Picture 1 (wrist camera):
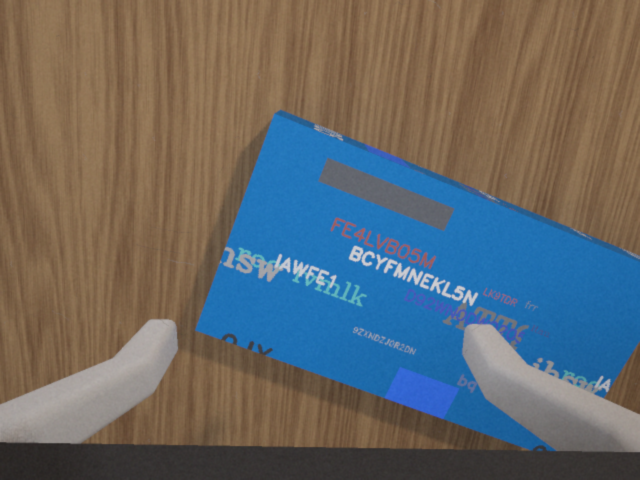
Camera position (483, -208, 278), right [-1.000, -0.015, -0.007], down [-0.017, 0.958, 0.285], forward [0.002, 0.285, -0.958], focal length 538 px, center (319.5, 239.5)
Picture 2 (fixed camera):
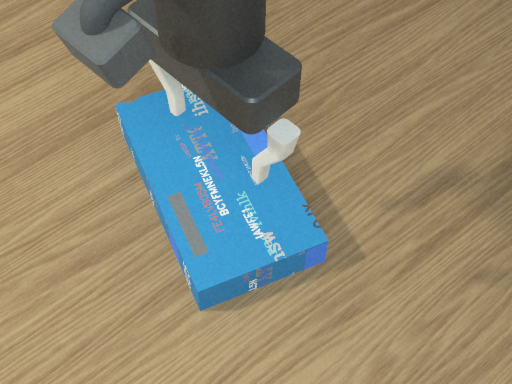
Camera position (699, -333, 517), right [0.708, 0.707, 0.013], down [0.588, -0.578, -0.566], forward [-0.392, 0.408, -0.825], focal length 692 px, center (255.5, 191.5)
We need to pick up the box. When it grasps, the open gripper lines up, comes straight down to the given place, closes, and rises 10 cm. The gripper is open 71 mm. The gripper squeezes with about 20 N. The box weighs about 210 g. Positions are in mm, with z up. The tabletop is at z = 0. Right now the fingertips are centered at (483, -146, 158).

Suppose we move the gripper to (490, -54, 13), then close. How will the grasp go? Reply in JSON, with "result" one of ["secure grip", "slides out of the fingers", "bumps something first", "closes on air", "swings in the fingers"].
{"result": "bumps something first"}

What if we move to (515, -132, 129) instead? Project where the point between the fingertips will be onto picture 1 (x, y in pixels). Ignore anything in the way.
(216, 333)

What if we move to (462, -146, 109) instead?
(384, 273)

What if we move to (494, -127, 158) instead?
(277, 404)

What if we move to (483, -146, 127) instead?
(320, 292)

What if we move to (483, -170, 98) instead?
(322, 194)

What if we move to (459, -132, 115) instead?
(391, 318)
